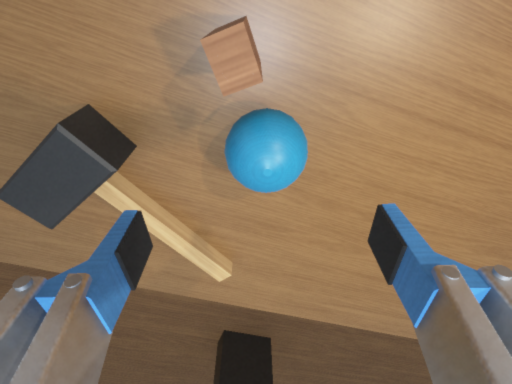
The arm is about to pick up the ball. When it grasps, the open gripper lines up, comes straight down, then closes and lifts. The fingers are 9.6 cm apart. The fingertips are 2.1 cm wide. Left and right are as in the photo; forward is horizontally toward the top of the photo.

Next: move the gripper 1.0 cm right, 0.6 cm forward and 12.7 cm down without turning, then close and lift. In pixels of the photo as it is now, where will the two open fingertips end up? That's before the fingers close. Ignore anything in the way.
(208, 114) and (329, 111)

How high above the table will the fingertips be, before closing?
4.6 cm

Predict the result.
It slips out as the fingers close.

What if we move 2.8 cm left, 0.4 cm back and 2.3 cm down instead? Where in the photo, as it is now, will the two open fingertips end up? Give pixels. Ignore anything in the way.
(108, 205) and (298, 200)

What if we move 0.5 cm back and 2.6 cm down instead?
(165, 201) and (351, 196)

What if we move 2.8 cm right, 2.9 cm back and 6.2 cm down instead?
(228, 198) and (370, 194)
